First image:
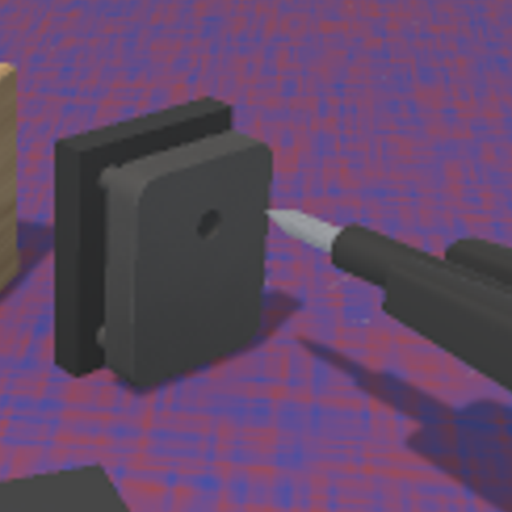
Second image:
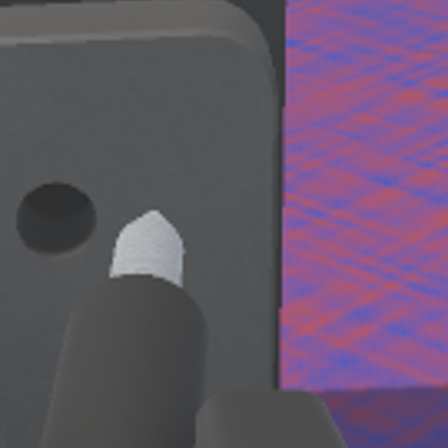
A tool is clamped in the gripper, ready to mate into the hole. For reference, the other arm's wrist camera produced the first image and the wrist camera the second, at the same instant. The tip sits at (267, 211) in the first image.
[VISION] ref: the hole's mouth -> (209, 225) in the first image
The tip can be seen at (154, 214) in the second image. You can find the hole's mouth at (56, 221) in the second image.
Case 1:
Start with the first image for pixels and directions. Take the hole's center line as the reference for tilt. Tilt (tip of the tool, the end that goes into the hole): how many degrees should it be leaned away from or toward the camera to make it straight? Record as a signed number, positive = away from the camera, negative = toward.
-6°
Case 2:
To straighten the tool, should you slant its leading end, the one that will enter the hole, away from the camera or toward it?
toward
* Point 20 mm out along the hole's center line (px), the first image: (286, 260)
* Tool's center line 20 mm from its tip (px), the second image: (138, 329)
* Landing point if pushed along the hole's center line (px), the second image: (150, 172)
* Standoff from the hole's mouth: 0.008 m
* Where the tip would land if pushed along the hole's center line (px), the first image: (238, 198)
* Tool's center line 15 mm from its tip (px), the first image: (322, 235)
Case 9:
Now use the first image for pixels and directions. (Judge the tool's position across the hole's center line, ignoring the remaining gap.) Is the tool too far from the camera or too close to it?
Too far from the camera, by 4 mm.
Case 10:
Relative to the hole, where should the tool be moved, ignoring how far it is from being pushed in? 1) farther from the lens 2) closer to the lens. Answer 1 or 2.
2
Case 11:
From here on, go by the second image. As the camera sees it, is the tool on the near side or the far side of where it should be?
the near side
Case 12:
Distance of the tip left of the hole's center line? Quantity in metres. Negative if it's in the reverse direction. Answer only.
-0.007
